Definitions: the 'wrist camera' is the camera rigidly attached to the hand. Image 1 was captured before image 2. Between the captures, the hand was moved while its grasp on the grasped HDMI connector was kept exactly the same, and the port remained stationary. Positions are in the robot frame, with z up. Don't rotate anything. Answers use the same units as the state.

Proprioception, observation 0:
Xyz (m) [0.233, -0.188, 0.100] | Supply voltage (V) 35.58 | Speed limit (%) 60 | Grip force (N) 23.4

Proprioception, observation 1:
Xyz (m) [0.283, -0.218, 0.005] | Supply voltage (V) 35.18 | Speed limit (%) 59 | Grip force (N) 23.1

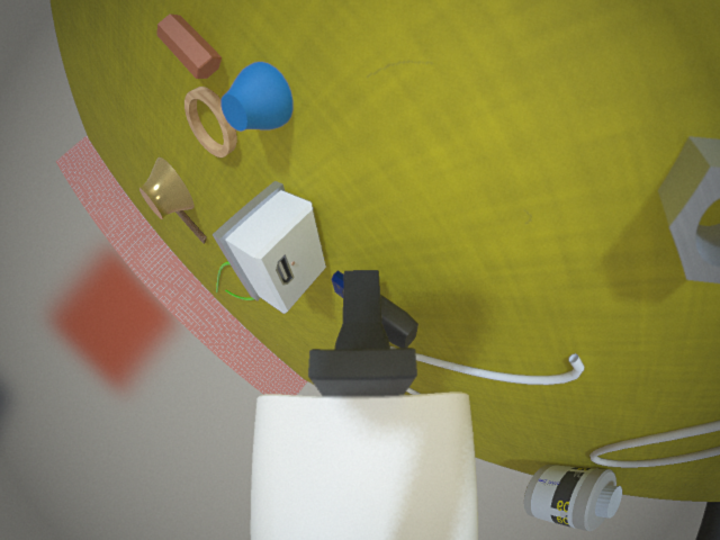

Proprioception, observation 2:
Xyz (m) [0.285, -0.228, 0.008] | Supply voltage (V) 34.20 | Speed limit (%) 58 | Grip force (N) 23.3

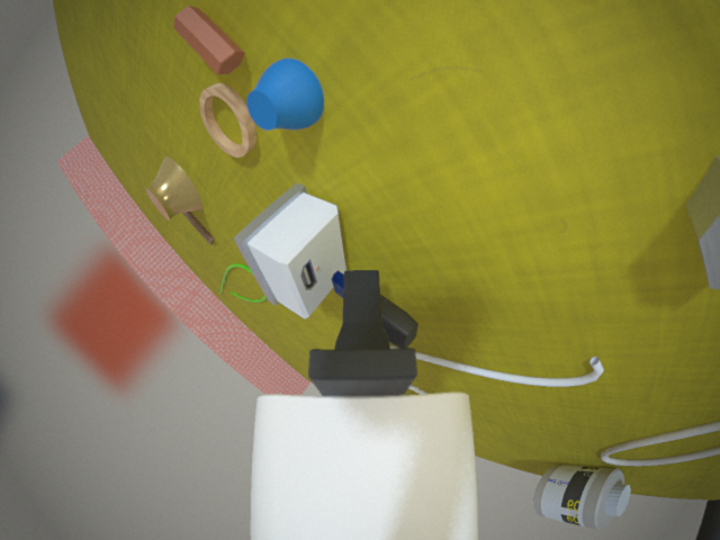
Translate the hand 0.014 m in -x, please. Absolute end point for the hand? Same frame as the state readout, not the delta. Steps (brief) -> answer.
Now at [0.285, -0.228, 0.008]
Move by [-0.014, 0.000, 0.000]
x: 0.285 - 0.014 = 0.271
y: -0.228 + 0.000 = -0.228
z: 0.008 + 0.000 = 0.008
So: [0.271, -0.228, 0.008]
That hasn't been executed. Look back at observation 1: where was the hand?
[0.283, -0.218, 0.005]
